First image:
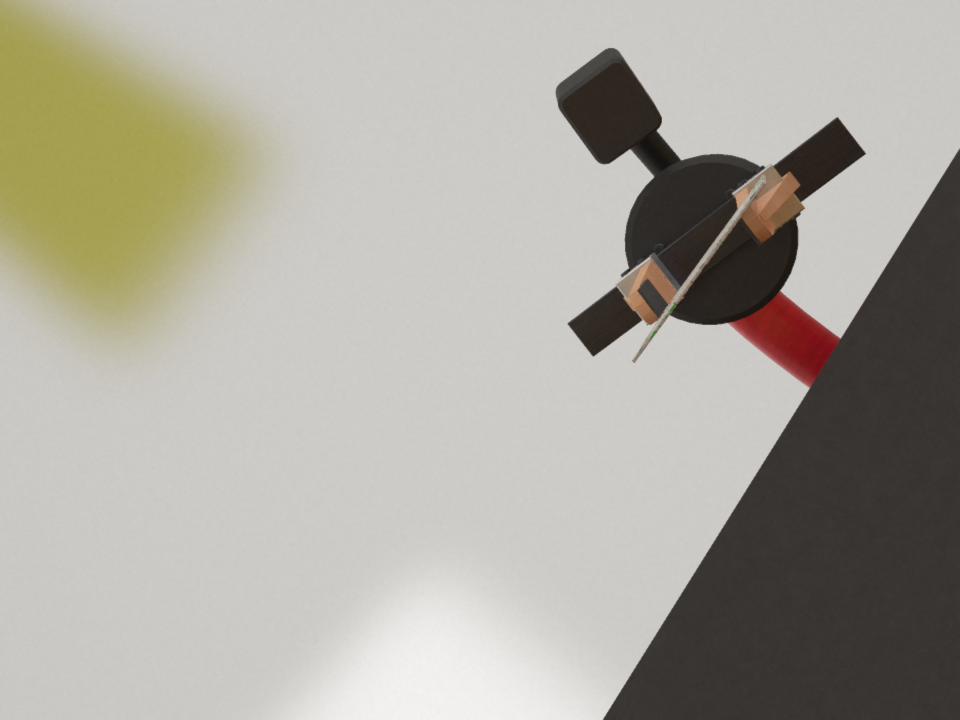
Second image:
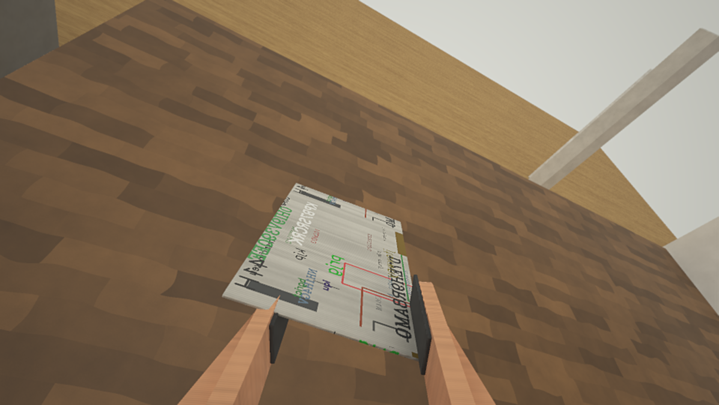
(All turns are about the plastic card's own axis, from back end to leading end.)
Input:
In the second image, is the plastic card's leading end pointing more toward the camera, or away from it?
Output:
Away
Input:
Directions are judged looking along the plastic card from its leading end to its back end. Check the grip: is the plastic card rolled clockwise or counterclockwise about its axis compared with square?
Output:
Counterclockwise
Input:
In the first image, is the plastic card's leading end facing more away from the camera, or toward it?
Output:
Toward
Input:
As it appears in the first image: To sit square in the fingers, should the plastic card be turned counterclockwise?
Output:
No
